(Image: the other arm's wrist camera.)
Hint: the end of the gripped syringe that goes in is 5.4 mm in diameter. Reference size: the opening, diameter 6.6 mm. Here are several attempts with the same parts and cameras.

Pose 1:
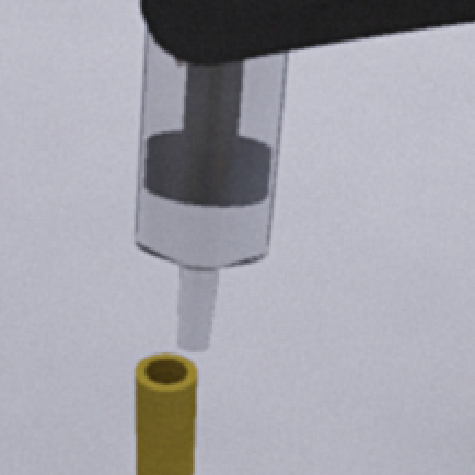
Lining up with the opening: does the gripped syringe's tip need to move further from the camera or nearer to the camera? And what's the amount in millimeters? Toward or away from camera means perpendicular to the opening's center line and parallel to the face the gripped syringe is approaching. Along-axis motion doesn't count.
6.7 mm further

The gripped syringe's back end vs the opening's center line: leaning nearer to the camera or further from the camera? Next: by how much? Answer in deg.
11° further

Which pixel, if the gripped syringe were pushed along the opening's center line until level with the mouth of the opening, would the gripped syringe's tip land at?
(191,399)

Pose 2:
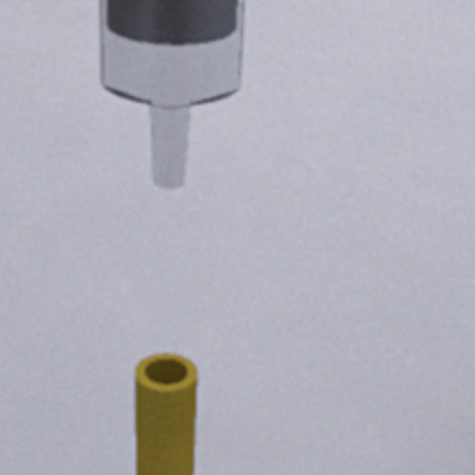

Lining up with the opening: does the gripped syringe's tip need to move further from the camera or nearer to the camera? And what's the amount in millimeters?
2.8 mm nearer

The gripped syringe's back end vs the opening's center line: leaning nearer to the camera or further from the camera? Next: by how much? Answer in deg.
1° nearer

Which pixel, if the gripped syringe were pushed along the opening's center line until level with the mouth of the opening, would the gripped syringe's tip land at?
(167,360)

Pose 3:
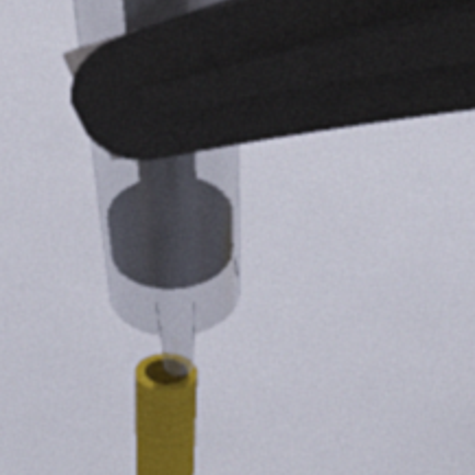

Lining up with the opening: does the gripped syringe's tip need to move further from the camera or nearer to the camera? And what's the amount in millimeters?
0.5 mm further

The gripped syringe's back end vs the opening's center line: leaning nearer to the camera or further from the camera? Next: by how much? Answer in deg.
10° nearer

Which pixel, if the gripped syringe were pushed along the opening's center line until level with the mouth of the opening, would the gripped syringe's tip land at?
(178,373)

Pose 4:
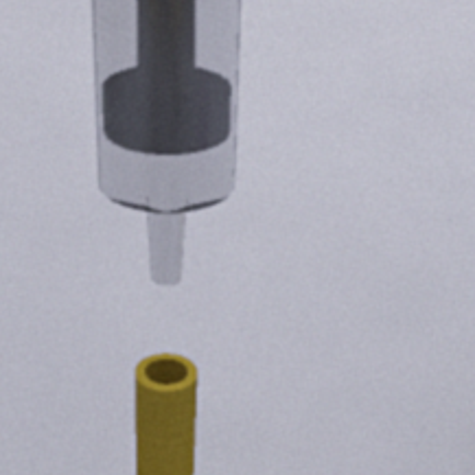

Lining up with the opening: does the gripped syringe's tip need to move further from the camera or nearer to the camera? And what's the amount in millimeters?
0.5 mm further

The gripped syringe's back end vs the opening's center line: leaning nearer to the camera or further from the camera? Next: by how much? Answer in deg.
0°

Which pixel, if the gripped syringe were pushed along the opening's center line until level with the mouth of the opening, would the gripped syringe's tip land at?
(165,373)

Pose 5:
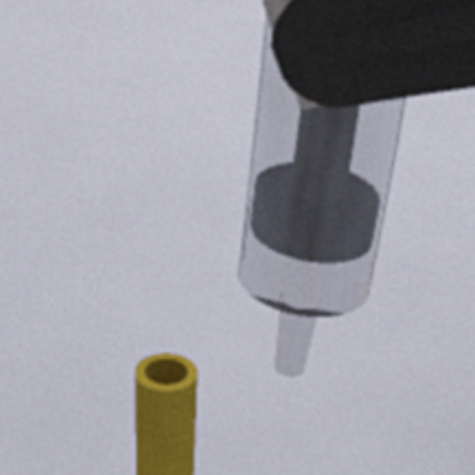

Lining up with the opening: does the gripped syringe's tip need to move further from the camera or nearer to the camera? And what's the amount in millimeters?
3.7 mm further

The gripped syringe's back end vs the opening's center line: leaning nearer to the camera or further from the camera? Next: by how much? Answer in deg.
0°

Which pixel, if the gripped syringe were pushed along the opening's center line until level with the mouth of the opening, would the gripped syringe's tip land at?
(286,393)

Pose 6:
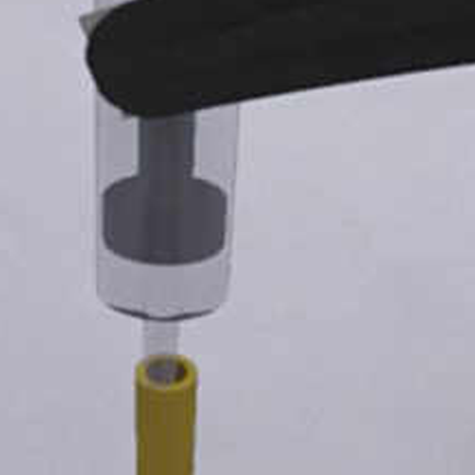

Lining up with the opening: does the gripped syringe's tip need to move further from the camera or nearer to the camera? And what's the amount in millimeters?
5.5 mm further

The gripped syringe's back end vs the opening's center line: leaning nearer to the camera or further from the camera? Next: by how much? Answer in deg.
4° further

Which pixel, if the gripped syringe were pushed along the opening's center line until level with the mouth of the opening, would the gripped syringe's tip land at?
(159,394)

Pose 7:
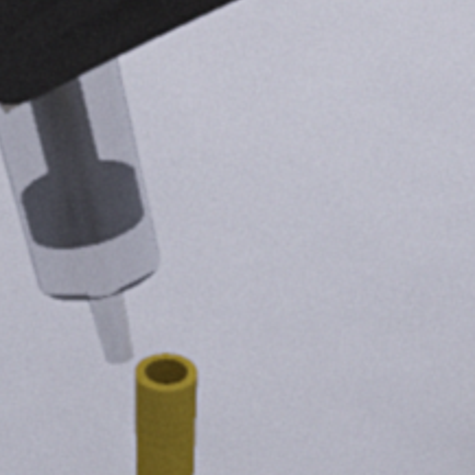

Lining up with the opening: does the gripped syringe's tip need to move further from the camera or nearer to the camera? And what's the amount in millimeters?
2.6 mm nearer

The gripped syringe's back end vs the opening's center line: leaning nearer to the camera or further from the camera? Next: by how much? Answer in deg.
4° further

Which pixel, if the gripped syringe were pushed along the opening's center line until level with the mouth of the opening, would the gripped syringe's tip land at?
(120,361)

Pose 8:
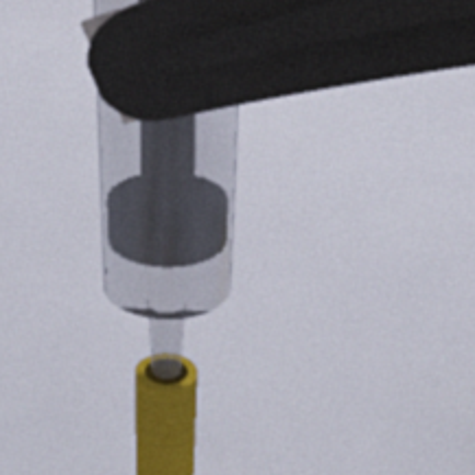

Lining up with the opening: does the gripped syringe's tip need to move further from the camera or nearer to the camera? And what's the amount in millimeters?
0.0 mm

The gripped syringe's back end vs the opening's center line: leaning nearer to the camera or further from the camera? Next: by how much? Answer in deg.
0°

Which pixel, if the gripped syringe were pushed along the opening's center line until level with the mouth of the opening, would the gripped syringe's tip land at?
(166,371)
